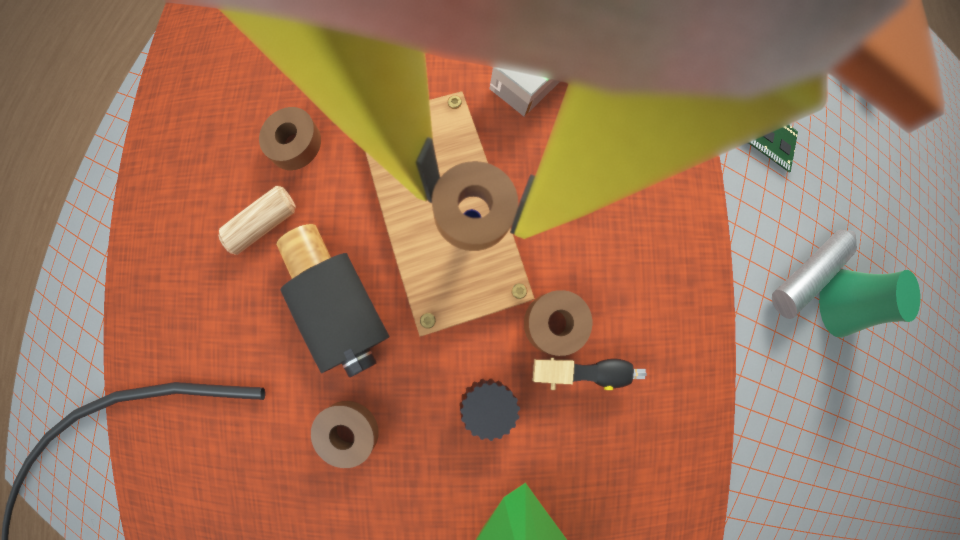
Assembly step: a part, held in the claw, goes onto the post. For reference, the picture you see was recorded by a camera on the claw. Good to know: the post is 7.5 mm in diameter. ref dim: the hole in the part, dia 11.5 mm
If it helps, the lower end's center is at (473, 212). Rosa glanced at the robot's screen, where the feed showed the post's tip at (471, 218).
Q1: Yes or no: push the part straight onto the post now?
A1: Yes. It's lined up and straight, so guide it straight on.
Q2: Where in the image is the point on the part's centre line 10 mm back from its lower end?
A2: (474, 204)
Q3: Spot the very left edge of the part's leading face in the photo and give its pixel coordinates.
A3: (433, 211)
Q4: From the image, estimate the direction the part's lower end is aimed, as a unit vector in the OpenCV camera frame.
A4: [-0.06, 0.12, 0.99]
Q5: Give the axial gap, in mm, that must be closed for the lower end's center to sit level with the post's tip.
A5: Can't tell exactly when looking along the axis: roughly 0 to 11 mm. A look from the side would help.
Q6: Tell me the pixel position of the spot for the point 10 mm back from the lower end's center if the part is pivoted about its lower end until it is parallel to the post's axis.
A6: (474, 204)
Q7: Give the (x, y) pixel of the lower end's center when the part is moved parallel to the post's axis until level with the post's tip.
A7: (472, 216)
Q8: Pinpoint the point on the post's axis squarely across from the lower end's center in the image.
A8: (472, 213)
